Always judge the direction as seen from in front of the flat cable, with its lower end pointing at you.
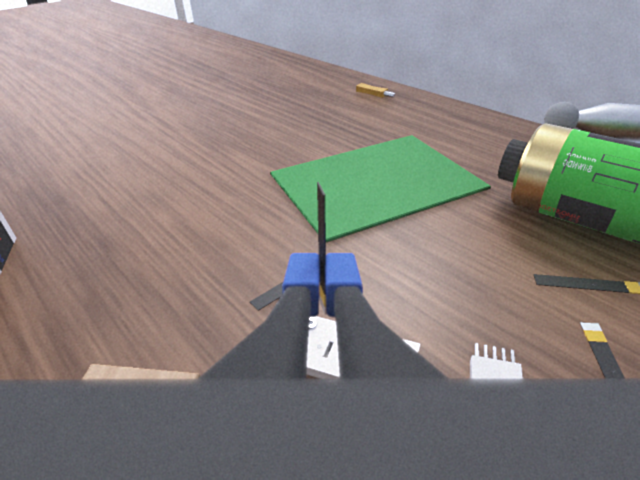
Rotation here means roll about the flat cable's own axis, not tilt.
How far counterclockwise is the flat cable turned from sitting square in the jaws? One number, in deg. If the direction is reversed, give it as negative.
-16
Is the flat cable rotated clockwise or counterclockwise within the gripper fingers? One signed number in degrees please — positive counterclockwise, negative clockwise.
-16
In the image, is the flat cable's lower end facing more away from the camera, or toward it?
Away
